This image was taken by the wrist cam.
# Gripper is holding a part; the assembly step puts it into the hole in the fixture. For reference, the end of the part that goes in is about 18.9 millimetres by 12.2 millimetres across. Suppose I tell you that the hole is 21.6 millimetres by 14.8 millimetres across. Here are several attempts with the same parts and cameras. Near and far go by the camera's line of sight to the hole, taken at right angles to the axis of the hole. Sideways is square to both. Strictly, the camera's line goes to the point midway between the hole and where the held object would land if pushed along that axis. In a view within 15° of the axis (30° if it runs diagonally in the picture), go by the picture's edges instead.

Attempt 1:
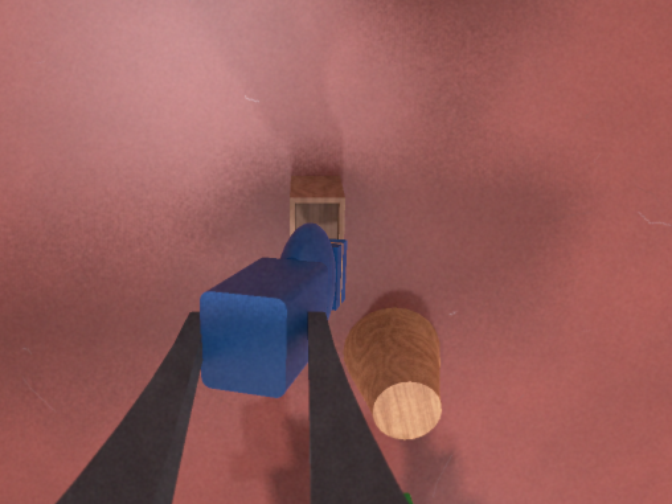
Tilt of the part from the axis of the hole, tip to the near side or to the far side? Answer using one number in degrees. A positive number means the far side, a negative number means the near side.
10
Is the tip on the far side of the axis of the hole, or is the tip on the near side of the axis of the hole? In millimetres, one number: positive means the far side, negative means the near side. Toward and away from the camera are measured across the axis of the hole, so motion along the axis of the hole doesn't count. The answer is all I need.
4.0
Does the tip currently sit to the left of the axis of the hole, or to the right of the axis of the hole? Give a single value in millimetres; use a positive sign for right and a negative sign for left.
2.4
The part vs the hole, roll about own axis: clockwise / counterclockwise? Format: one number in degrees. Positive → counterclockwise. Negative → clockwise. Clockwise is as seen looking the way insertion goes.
0

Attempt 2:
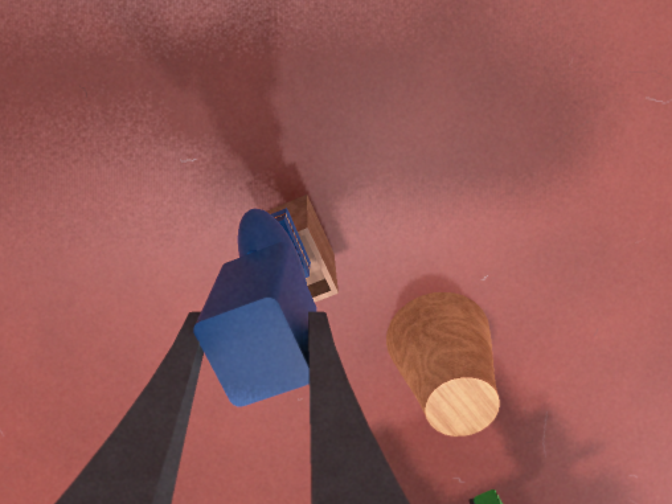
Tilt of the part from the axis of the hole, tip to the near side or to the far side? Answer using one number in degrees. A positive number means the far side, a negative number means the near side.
5
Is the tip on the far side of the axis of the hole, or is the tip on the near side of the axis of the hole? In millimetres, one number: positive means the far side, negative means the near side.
-10.9
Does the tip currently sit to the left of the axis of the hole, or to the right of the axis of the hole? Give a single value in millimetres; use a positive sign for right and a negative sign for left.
-5.3
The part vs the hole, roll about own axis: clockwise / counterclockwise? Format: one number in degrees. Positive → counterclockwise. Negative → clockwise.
-1

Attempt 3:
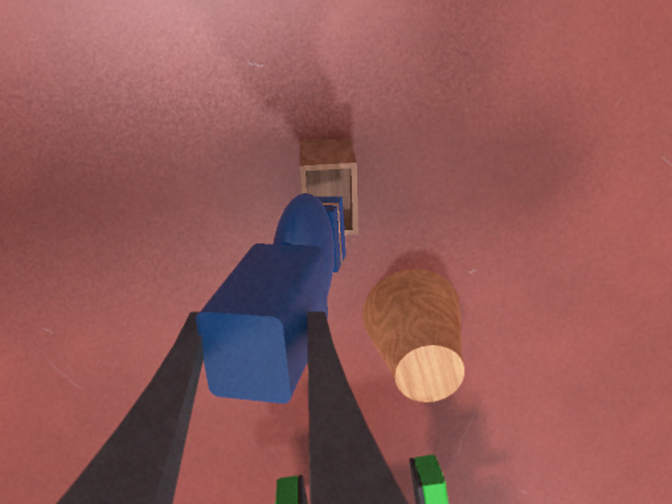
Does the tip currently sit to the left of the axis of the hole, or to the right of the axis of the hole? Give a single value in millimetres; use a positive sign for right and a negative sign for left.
-2.1
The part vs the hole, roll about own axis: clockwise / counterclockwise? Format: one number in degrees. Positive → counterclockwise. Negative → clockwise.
2

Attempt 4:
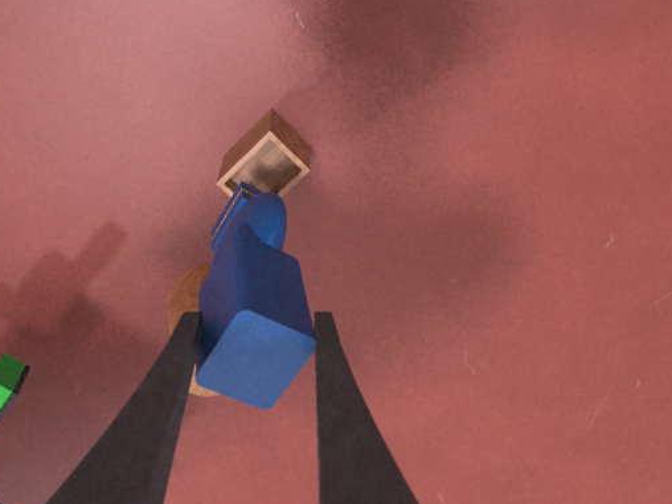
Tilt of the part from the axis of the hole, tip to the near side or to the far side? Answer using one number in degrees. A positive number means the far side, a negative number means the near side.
-2
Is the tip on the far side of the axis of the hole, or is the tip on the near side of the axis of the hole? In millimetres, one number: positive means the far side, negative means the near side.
5.5
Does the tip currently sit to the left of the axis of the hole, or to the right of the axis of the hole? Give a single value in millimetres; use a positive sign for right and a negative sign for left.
-4.7
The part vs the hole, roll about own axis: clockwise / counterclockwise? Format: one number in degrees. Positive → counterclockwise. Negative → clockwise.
14

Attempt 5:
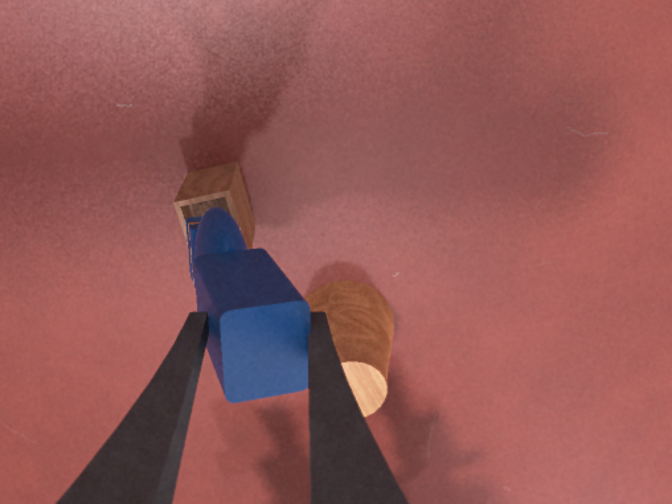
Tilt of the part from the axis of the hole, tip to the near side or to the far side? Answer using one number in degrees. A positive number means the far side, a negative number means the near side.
11
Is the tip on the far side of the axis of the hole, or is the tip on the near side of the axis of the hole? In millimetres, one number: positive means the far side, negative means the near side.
-0.8
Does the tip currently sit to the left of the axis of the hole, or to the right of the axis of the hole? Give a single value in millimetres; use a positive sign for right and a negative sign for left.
-0.4
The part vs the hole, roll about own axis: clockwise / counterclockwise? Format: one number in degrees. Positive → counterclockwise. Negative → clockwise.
-13

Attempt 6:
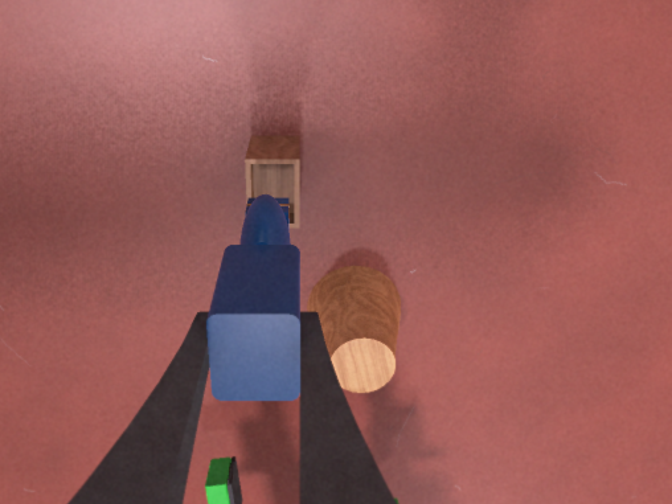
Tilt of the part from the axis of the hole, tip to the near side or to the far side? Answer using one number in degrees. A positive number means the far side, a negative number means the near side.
0
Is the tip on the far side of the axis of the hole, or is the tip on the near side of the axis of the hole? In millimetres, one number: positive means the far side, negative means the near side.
0.0
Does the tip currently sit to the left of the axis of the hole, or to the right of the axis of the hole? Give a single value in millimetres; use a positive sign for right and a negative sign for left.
0.0
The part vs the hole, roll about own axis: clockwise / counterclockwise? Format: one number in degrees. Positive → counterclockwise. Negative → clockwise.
0

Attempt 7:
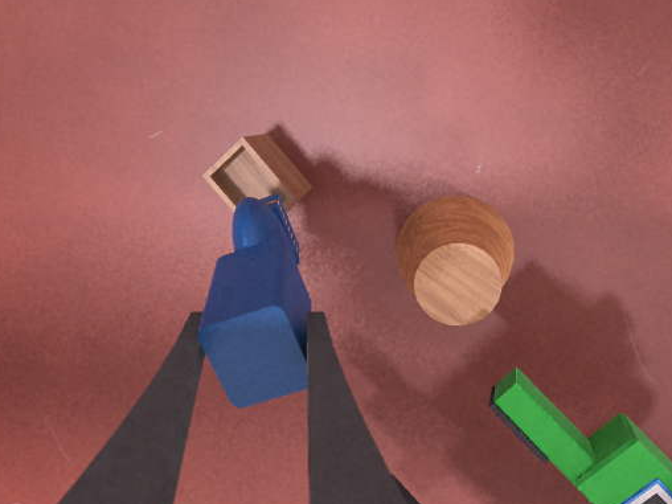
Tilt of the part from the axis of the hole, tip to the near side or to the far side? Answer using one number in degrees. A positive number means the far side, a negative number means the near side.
4
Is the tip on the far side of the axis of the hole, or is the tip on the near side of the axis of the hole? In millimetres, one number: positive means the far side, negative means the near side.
-2.8
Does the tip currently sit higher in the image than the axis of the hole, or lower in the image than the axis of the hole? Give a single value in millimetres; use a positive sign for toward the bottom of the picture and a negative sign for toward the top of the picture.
13.8
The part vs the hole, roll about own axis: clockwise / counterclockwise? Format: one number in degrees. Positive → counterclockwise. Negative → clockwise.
-23
